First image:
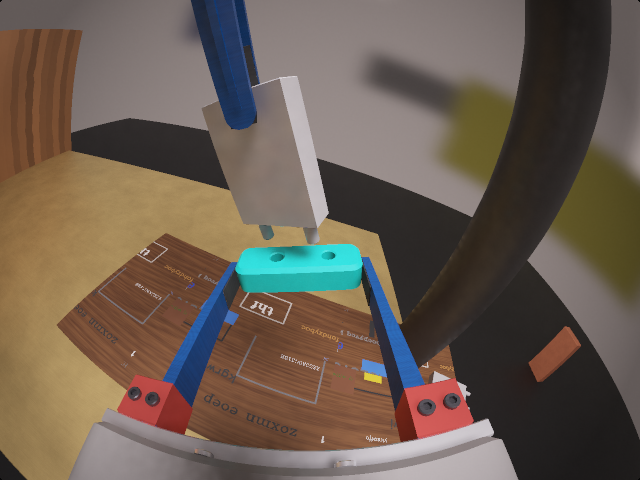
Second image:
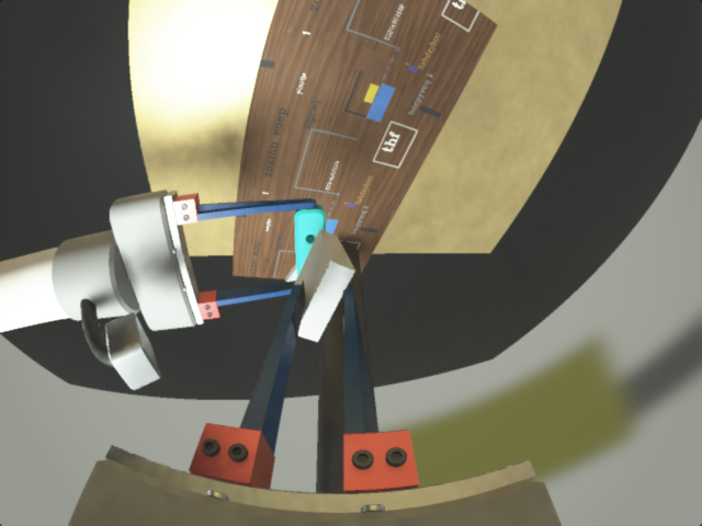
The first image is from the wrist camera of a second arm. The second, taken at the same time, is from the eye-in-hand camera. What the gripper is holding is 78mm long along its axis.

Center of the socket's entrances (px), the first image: (302, 255)
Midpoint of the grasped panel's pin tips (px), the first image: (289, 239)
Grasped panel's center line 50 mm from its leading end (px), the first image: (261, 149)
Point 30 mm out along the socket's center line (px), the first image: (297, 206)
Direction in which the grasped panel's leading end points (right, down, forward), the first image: [0.20, 0.81, 0.56]
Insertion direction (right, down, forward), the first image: [0.04, 0.84, 0.55]
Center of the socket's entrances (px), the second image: (310, 255)
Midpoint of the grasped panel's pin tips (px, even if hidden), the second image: (313, 254)
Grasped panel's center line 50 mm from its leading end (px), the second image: (319, 281)
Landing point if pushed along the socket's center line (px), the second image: (312, 248)
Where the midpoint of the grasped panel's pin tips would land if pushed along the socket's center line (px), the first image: (291, 254)
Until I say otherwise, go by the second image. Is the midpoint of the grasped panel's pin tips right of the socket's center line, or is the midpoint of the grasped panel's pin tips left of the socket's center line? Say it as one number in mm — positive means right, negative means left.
2.5
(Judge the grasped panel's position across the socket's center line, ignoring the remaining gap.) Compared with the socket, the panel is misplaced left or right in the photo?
Right
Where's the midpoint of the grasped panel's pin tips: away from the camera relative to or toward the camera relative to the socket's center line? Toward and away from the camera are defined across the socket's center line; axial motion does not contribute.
Toward
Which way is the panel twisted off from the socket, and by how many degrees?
Clockwise, 25°
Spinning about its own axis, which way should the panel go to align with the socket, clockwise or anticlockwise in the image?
It should go anticlockwise.
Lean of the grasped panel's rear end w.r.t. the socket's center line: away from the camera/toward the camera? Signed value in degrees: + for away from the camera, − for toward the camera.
-10
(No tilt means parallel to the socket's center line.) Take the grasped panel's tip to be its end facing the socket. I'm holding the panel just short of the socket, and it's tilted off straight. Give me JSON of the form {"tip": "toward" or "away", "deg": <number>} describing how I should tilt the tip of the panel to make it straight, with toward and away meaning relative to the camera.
{"tip": "toward", "deg": 10}
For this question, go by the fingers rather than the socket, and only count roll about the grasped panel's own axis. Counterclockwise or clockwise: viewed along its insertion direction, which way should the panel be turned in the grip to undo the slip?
It should be turned counterclockwise in the grip.
